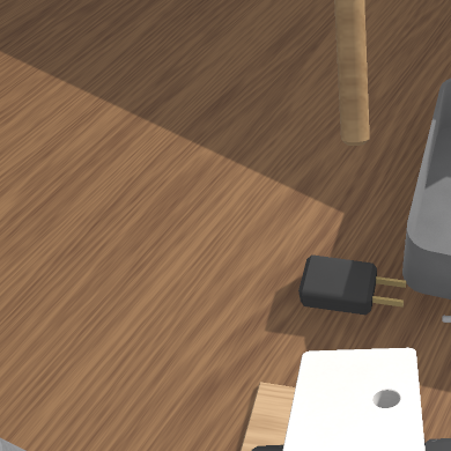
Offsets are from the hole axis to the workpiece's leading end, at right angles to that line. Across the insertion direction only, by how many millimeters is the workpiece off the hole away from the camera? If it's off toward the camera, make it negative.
-4 mm
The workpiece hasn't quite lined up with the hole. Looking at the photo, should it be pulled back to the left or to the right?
It should be pulled back to the right.
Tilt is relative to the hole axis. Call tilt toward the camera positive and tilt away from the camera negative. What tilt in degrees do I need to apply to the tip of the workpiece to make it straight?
-2°
